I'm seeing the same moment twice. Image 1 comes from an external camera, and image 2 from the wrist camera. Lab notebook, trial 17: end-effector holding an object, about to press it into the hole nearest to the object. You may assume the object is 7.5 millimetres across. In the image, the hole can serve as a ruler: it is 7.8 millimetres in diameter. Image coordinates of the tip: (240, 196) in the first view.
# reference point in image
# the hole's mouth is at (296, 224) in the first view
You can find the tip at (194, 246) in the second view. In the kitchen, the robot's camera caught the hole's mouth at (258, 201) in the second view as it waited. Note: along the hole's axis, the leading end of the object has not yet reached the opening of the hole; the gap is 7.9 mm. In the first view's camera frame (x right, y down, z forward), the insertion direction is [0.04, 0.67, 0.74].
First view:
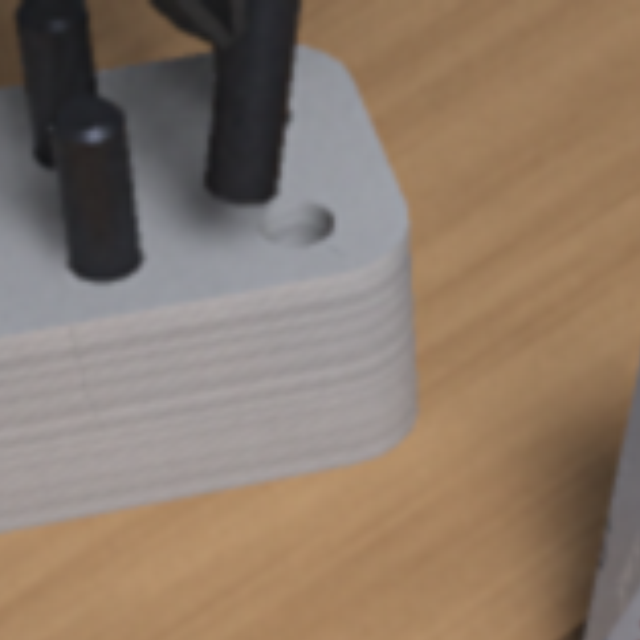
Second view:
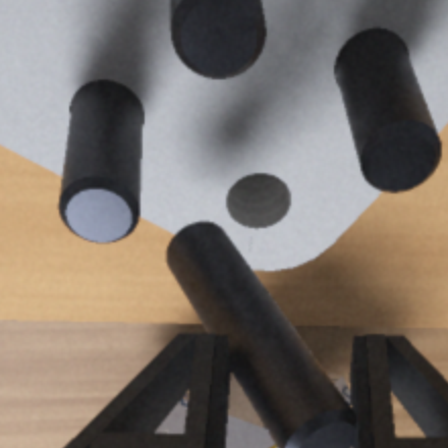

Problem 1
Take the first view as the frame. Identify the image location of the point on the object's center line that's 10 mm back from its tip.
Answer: (251, 97)

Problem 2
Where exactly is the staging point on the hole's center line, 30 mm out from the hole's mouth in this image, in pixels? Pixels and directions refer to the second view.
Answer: (281, 392)

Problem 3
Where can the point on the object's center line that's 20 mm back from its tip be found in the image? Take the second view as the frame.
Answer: (269, 359)

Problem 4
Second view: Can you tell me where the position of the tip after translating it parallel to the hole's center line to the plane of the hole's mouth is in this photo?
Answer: (193, 204)

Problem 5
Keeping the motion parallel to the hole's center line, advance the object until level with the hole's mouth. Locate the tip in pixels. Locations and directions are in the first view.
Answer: (246, 261)

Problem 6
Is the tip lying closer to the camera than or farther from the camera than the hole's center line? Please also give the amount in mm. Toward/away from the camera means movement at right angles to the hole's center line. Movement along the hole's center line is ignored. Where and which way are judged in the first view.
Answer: 5.5 mm closer

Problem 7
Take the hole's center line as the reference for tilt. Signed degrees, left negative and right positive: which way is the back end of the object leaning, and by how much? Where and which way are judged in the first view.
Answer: +12°

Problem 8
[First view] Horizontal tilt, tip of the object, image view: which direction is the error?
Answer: Left

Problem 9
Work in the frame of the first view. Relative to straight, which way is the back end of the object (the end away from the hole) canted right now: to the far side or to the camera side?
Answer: Far side

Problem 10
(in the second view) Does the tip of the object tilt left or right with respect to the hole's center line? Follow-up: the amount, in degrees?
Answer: 20 degrees left

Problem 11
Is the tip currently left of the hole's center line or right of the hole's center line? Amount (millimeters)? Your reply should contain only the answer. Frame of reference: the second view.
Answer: 7.7 mm left

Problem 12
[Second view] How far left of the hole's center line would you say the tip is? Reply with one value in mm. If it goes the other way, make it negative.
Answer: 7.7
